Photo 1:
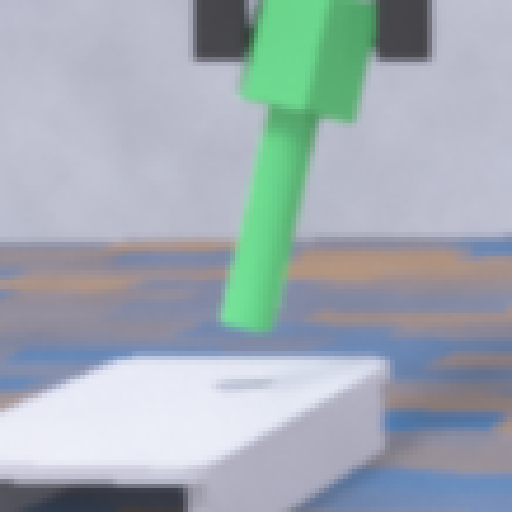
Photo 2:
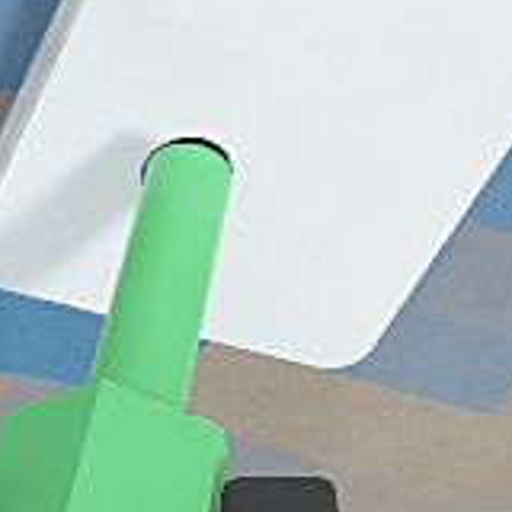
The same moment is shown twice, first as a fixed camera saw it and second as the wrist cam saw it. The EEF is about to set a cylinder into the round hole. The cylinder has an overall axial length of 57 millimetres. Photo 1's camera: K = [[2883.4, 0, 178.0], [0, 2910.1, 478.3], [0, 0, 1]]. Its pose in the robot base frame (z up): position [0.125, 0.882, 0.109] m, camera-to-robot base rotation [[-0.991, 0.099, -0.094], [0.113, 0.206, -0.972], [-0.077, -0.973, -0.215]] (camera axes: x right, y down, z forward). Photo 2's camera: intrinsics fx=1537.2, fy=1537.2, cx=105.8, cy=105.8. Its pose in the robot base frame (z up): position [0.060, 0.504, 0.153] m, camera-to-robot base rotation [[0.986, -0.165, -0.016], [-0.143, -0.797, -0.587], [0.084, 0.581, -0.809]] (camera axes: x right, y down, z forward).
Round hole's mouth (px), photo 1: x=243, y=384
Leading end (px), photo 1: x=246, y=326
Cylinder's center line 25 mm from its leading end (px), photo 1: x=278, y=180
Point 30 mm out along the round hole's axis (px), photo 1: x=231, y=210
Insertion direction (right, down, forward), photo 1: [0.08, 0.97, 0.22]
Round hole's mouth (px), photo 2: x=186, y=174
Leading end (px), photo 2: x=190, y=175
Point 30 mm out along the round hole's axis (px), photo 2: x=225, y=361
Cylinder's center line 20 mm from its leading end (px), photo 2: x=155, y=315
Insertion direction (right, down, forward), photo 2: [-0.08, -0.58, 0.81]
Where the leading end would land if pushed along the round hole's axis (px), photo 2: x=177, y=112
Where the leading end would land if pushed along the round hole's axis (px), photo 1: x=251, y=393
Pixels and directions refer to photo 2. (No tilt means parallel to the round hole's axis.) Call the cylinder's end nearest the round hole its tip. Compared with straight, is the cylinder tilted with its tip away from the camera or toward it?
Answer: It's tilted with its tip toward the camera.
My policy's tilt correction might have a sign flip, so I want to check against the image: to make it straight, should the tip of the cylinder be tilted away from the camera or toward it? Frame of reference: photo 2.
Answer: The tip should be tilted away from the camera.
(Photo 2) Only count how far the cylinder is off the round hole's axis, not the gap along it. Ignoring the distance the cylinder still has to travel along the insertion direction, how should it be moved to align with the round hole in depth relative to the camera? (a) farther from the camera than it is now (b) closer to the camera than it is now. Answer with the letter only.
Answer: a
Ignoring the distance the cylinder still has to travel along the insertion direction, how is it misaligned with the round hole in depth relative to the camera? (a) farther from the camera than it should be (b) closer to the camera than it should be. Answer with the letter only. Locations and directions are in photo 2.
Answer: b
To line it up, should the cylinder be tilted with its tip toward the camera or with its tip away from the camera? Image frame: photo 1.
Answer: Tilt it 4.5° with its tip away from the camera.
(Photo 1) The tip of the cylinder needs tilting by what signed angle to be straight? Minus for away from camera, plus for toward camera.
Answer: -4.5°
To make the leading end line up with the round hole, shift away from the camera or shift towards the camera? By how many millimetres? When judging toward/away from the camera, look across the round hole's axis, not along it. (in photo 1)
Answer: 8.9 mm away
